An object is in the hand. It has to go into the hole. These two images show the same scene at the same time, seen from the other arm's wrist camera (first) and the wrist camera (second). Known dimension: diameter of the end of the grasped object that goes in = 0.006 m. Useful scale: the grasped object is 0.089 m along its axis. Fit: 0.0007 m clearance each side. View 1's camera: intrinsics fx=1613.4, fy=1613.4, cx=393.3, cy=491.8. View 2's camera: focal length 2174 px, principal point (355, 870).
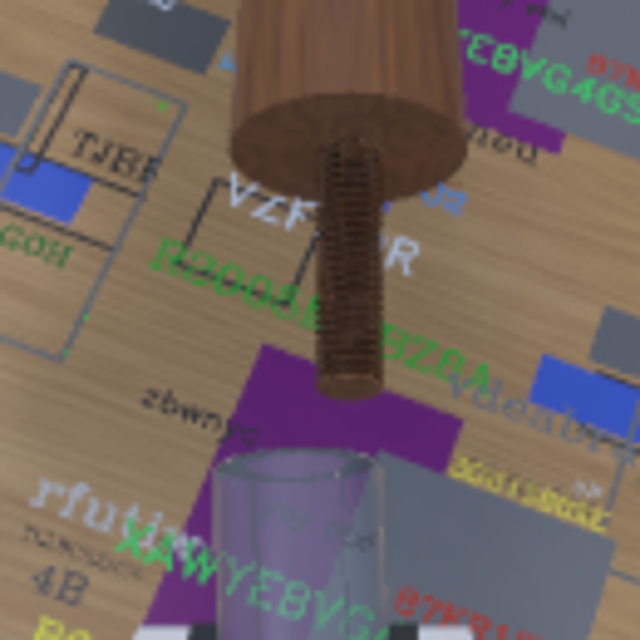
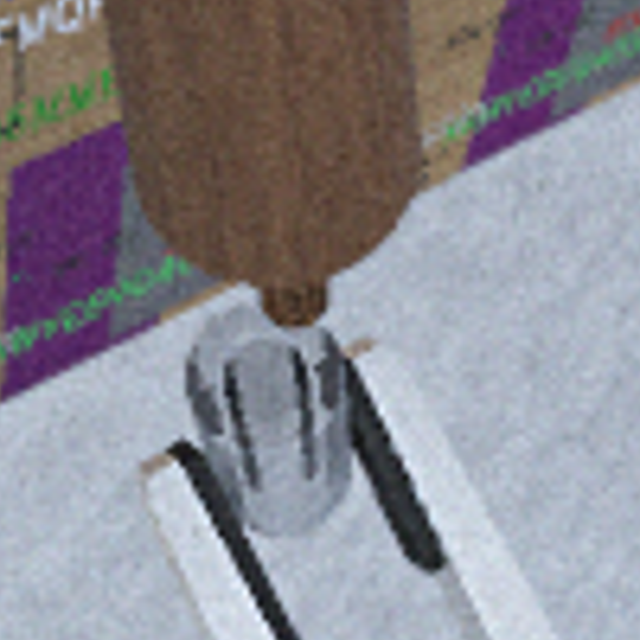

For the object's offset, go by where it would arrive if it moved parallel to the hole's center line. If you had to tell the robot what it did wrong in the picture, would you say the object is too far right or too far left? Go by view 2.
I'd say it's too far right.

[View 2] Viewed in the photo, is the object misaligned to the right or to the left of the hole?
Right

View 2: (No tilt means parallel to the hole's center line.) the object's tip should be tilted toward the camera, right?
no

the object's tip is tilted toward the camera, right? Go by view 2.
yes

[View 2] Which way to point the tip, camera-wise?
Away from the camera.

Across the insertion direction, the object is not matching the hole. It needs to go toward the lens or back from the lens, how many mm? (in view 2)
Toward the lens, 3.6 mm.

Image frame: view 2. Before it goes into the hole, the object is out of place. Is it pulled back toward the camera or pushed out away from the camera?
Pushed out
